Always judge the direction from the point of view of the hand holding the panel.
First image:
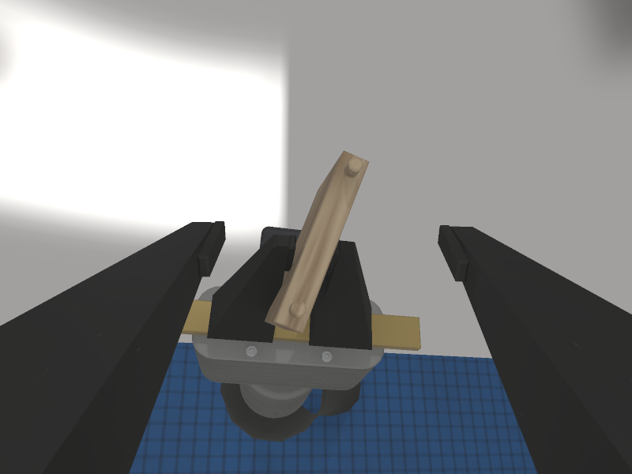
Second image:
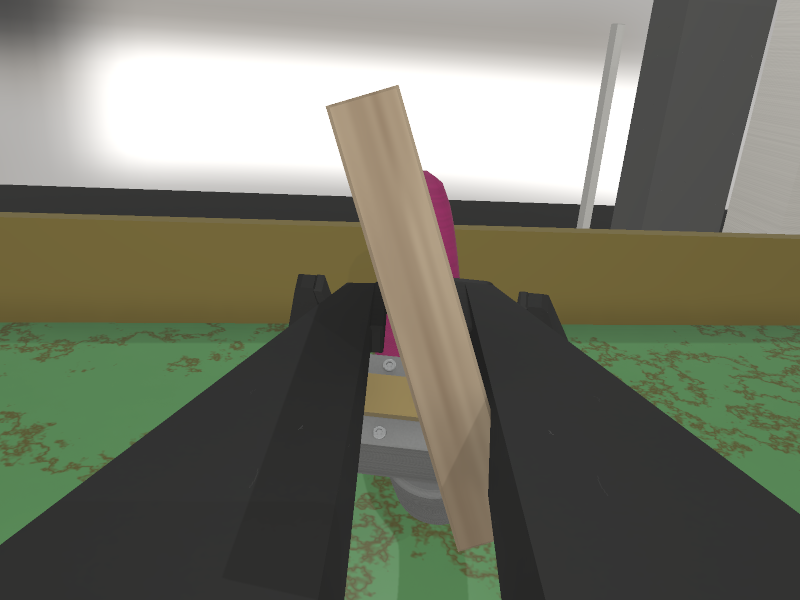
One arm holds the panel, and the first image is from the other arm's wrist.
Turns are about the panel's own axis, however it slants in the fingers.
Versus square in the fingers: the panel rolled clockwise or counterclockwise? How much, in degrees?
17.2° counterclockwise
